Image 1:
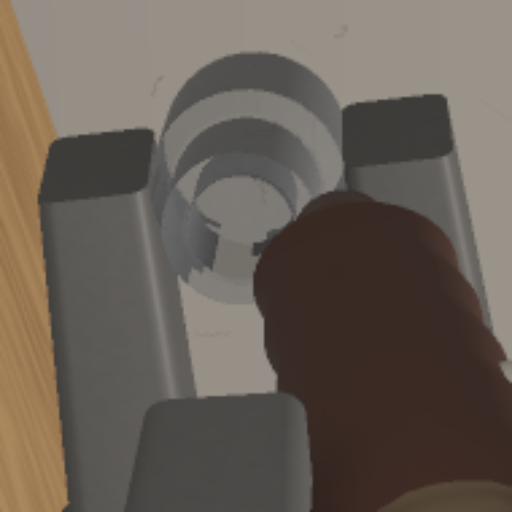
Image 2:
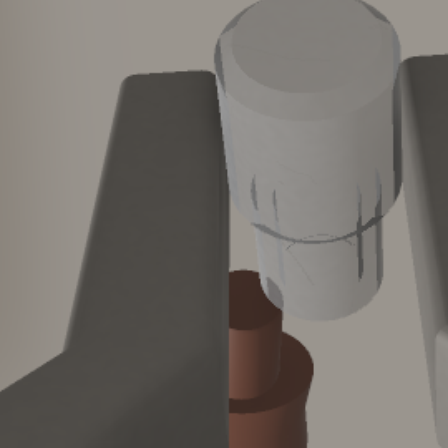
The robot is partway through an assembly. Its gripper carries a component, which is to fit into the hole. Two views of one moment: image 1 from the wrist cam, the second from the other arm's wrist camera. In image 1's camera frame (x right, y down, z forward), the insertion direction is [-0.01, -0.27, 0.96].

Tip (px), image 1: [342, 238]
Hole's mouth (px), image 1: [240, 229]
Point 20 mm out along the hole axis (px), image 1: [223, 328]
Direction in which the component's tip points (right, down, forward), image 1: [-0.11, -0.27, 0.96]
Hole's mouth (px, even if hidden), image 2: [321, 270]
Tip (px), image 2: [243, 299]
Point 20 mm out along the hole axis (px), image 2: [331, 422]
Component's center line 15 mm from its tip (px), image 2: [239, 415]
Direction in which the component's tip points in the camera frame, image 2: [0.04, -0.75, -0.66]
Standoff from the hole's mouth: 1.9 mm
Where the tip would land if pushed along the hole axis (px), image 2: [242, 283]
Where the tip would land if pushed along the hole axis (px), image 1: [342, 230]
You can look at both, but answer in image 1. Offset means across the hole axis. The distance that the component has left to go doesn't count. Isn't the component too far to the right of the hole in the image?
Yes
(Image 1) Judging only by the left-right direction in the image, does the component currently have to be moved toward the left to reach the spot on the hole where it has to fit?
Yes
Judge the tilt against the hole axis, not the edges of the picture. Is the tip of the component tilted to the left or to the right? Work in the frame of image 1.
The tip is tilted to the left.
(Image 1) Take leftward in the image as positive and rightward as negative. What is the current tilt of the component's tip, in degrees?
6°
